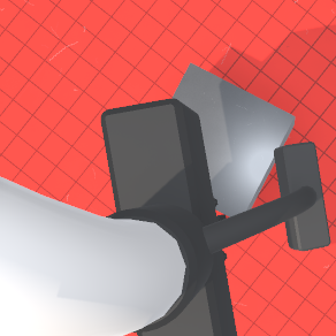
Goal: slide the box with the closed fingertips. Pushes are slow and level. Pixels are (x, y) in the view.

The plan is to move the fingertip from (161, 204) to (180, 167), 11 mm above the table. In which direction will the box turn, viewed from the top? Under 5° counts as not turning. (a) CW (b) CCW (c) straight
a
